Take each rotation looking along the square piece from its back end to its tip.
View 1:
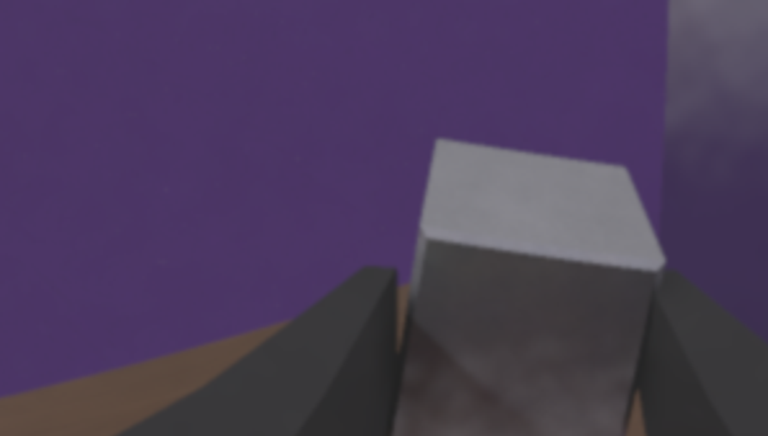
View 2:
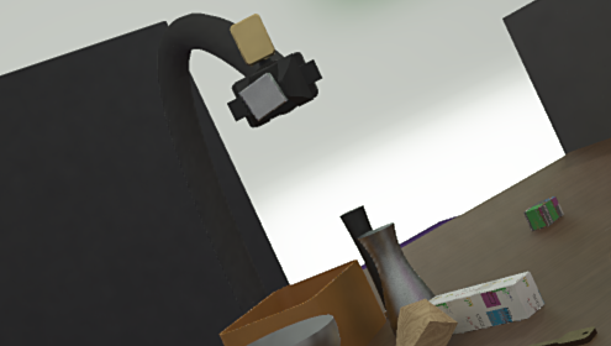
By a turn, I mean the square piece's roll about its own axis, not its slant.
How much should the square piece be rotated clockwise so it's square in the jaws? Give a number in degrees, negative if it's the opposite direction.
-9
